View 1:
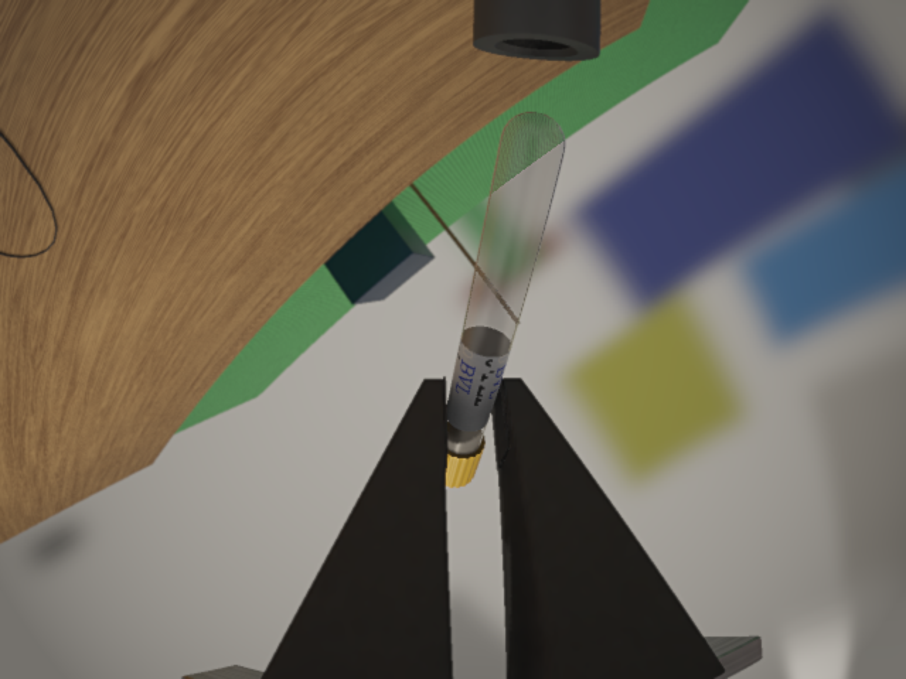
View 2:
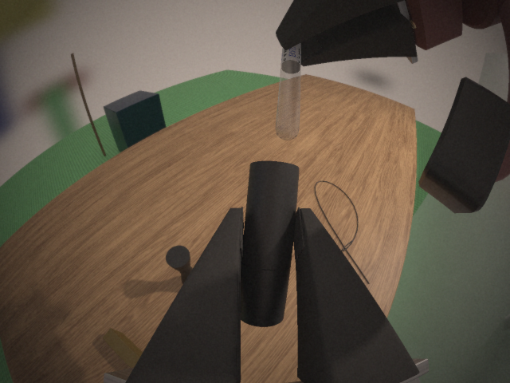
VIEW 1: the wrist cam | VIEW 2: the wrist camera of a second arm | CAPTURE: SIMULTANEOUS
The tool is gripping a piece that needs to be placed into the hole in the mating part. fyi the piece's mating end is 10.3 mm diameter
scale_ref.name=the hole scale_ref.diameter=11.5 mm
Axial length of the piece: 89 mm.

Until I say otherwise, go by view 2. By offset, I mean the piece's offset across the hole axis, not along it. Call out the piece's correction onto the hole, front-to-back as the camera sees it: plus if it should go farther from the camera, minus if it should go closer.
+3 mm
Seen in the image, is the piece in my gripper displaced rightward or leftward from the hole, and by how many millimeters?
Rightward, 4 mm
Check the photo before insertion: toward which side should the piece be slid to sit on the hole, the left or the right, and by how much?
The left, 4 mm
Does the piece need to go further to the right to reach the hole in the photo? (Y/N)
N
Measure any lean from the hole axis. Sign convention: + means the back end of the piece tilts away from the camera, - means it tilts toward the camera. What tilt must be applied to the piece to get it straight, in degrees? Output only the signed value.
-8
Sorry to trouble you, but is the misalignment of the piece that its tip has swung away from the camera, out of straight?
No
